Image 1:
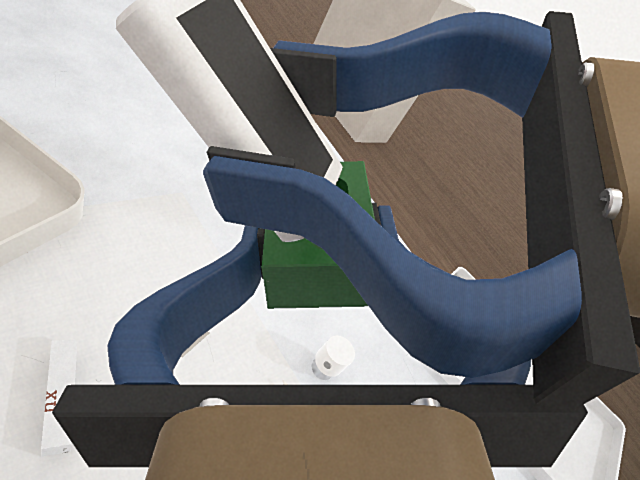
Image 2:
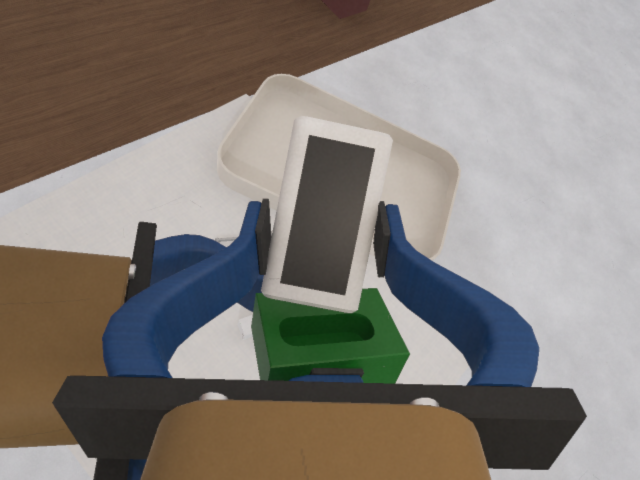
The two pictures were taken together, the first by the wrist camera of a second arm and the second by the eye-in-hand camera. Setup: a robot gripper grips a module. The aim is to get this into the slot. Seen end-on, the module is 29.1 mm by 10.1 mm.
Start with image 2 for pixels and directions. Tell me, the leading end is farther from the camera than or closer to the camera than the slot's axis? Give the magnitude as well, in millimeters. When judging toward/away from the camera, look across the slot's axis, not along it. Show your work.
Image 2: leading end at (308, 302), slot at (327, 328)
Image 1: leading end at (315, 203), slot at (329, 210)
Let g be the gap along the axis, d the offset away from image 2's camera, and s the offset to the right in image 2
s ≈ -7.6 mm
In image 2 it looks 5.5 mm out along the axis: 0.68 g + 0.73 d + 0.03 s = 5.5
In image 1 it looks -3.5 mm across the axis (right is positive): -0.92 d + 0.38 s = -3.5
Solving: g = 7.7 mm, d = 0.7 mm
Final answer: farther, 0.7 mm
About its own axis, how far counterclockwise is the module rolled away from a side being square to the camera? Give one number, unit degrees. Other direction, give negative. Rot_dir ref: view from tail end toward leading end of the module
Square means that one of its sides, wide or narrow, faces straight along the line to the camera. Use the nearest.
3
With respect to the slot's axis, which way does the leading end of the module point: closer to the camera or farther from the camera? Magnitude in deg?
closer, 33°
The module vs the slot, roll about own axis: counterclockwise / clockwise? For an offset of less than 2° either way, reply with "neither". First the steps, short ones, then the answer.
Across its leading end, its midline runs from (264, 294) to (353, 311)
Matched to the slot, that would run from (265, 297) to (348, 307)
So it's rolled about 19° clockwise
Final answer: clockwise
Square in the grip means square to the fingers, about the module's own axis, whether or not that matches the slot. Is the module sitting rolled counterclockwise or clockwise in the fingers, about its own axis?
counterclockwise
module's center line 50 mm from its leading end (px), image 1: (176, 2)
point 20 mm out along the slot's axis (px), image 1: (331, 144)
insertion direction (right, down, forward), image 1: [0.00, 0.72, 0.70]
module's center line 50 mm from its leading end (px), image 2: (342, 135)
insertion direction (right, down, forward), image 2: [-0.19, 0.79, 0.59]
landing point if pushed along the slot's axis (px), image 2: (304, 320)
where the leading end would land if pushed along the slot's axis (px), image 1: (315, 226)
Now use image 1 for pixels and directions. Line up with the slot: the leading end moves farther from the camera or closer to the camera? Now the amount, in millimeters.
farther, 6.7 mm
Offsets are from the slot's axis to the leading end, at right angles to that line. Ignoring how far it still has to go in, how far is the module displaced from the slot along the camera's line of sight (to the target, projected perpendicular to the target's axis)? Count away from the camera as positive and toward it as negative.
-6.7 mm
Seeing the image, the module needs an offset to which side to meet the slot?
The right
